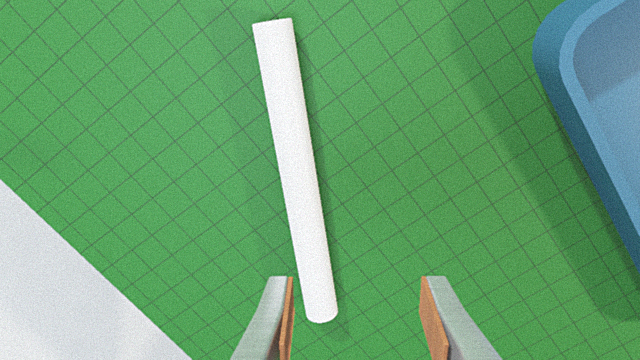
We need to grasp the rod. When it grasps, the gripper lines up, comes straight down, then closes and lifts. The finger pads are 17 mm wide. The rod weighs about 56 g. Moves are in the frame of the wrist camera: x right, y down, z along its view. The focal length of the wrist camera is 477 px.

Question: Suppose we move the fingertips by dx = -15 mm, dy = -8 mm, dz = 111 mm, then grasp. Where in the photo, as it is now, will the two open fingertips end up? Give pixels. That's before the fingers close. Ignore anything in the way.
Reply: (280, 240) and (359, 240)

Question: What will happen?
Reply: It's held firmly, and lifts cleanly.
